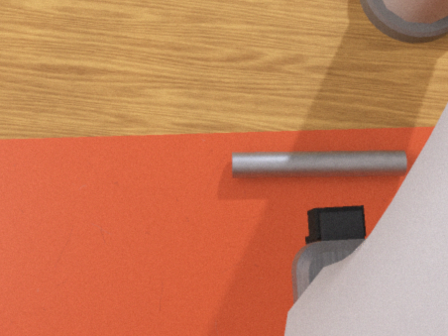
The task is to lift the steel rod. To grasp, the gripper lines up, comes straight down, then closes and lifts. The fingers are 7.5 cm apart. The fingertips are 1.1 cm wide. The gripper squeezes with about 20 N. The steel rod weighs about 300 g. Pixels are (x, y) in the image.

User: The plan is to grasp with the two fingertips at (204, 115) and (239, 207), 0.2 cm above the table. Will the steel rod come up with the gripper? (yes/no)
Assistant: no
